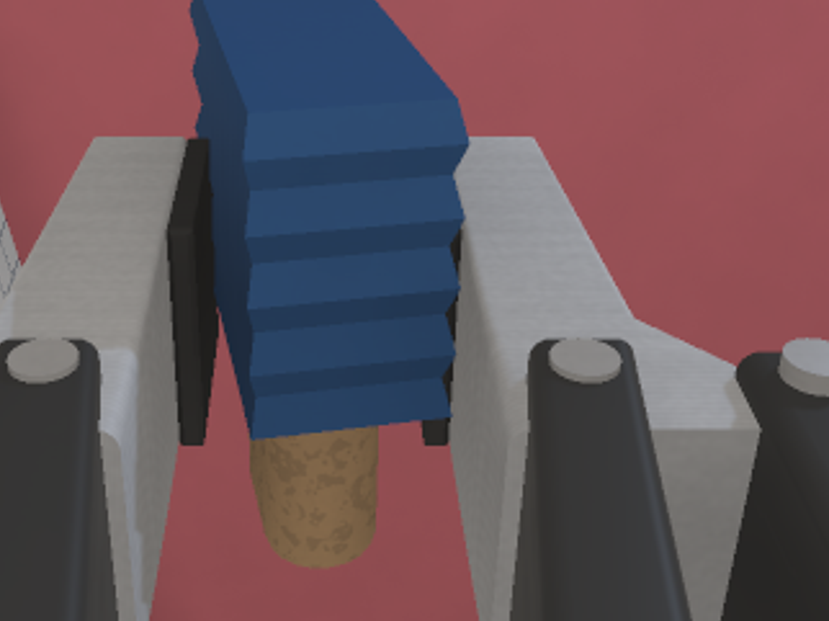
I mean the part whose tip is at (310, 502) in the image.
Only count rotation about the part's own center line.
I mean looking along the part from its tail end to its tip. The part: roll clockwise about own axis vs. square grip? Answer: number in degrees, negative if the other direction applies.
-11
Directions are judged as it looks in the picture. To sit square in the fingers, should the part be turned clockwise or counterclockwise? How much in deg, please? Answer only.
11° clockwise
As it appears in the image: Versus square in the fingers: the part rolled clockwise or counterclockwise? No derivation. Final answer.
Counterclockwise
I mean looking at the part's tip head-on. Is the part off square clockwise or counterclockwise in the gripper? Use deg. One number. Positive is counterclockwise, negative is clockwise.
-11
